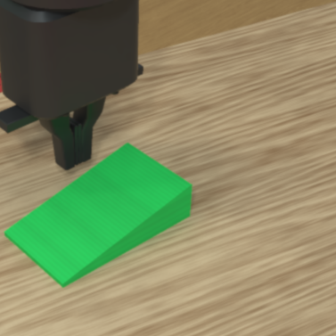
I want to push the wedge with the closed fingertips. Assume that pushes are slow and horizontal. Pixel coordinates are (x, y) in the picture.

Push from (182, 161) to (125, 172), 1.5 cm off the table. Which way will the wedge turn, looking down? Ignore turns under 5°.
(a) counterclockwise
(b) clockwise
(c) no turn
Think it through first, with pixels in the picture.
In the picture, it goes mostly left.
The center of mass is at (113, 206). Projected to the push's height, it's at (113, 196).
The push's line passes above the center of mass.
Pushing left, above the center of mass, turns it counterclockwise.
Answer: a
